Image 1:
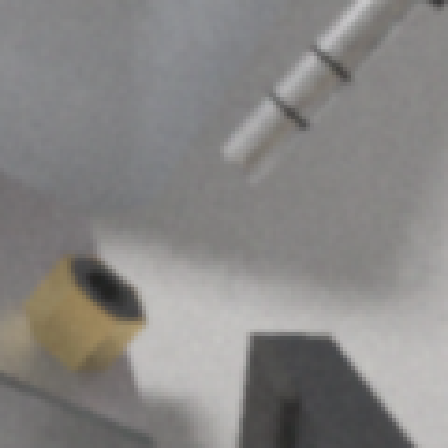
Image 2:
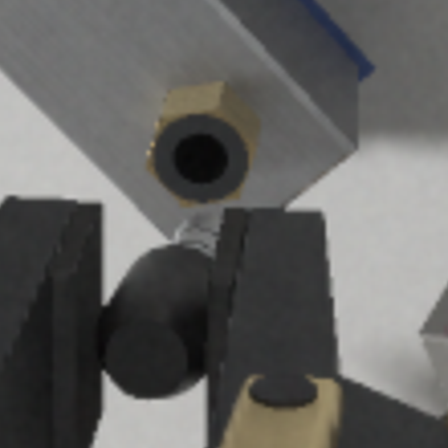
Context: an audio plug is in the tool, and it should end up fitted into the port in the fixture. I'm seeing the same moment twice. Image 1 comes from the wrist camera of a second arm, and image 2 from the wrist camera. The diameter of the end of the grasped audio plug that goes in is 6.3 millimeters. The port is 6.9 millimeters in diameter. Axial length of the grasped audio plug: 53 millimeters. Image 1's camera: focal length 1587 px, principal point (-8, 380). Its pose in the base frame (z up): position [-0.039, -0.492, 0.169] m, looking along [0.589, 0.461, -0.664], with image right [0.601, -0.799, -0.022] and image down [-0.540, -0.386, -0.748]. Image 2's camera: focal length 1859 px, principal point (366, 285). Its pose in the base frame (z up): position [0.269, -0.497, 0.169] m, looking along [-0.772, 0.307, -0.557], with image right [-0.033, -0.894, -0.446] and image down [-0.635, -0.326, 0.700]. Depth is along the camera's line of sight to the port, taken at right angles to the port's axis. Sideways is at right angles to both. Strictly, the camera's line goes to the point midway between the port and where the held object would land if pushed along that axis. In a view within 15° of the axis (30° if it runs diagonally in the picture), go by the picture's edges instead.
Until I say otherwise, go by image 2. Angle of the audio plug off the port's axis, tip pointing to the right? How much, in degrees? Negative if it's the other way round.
3.5

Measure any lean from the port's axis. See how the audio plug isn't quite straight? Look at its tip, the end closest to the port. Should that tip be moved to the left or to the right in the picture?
Left
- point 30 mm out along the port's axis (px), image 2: (178, 263)
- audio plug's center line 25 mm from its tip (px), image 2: (181, 287)
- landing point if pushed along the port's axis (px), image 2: (221, 157)
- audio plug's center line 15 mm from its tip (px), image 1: (320, 76)
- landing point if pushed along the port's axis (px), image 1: (121, 301)

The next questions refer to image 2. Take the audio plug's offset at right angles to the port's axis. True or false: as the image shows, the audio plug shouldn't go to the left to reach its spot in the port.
False

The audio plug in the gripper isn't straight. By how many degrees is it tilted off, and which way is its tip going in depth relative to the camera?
13.7°, tip away from the camera

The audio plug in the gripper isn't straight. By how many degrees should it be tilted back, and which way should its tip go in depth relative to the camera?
13.7°, tip toward the camera
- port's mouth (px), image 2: (200, 158)
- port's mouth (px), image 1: (106, 288)
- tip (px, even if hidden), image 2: (205, 239)
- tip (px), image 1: (236, 168)
